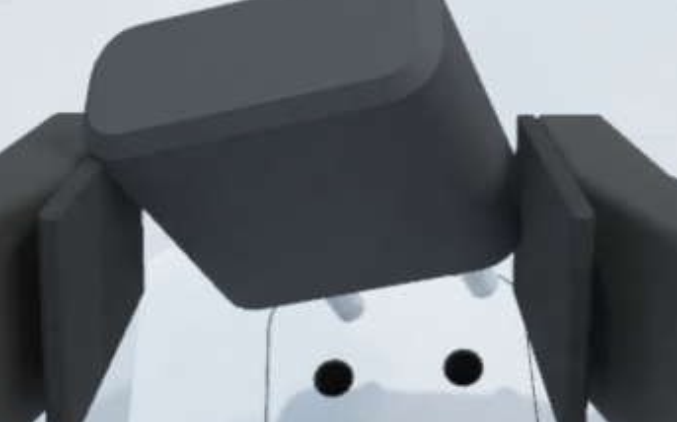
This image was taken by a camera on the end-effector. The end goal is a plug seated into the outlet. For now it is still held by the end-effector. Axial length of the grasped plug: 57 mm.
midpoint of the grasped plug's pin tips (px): (417,297)
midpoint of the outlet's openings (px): (398,372)
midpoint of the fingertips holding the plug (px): (330,203)
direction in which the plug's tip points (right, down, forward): [0.29, 0.60, 0.74]
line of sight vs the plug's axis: 32°
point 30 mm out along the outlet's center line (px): (380,270)
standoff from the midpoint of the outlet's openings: 1.71 cm
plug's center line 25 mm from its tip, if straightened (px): (404,198)
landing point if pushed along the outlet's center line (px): (424,353)
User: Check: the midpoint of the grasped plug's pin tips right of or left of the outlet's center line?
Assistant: right
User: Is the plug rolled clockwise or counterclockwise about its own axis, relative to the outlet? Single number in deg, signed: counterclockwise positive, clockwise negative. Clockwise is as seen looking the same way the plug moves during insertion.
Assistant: -2
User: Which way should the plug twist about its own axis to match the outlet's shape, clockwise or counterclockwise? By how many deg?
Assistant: 2° counterclockwise
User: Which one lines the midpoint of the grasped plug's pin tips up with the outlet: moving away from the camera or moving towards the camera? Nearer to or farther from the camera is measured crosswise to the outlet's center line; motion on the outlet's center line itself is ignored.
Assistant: towards
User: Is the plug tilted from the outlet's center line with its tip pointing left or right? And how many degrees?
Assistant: 14° right
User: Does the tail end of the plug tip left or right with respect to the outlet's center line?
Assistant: left
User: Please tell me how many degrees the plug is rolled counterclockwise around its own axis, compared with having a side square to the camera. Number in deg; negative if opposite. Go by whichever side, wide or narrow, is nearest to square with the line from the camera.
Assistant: -28
